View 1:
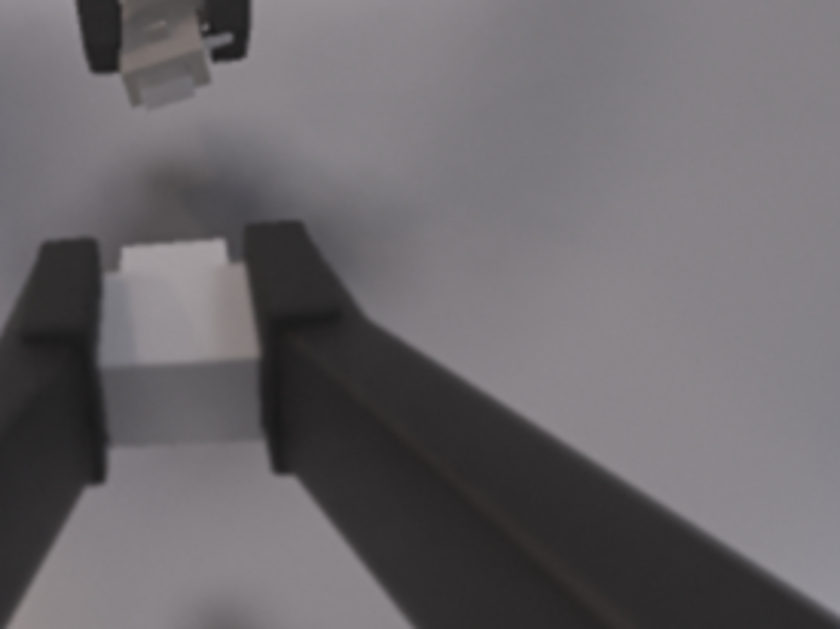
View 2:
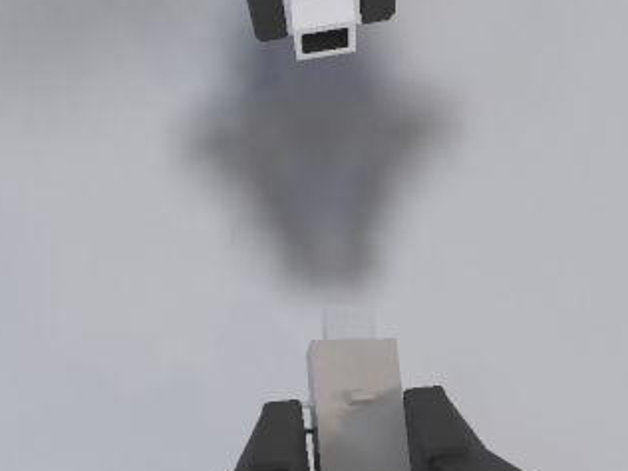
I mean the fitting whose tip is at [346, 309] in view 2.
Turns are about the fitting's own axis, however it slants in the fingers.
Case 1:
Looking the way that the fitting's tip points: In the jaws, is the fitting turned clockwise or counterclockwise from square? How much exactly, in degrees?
13 degrees clockwise

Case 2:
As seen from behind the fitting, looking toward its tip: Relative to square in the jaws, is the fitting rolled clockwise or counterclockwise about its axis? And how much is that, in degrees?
13 degrees clockwise
